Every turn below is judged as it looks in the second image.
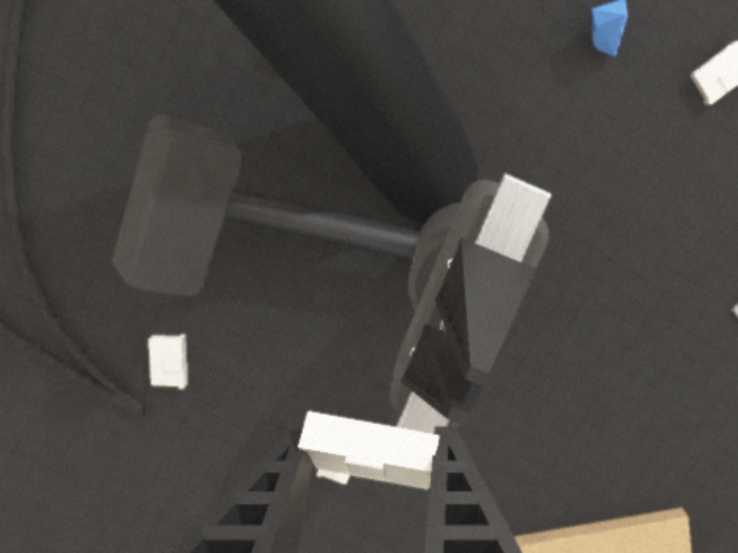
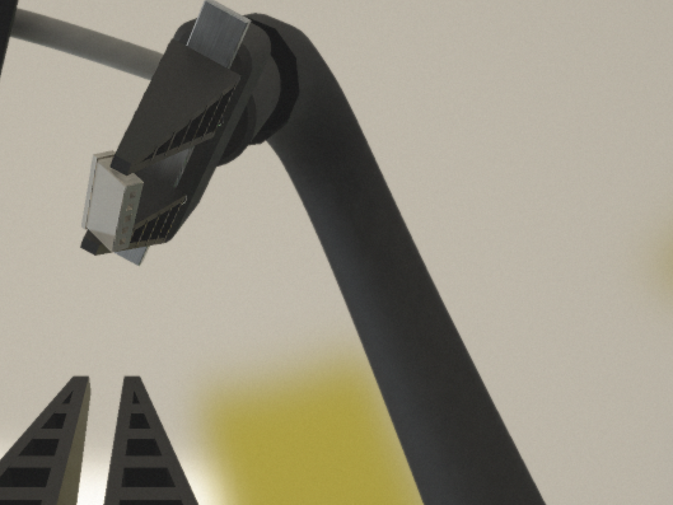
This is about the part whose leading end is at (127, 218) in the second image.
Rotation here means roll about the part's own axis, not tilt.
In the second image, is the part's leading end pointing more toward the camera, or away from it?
toward

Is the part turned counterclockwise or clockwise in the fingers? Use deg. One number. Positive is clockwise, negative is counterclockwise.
-10
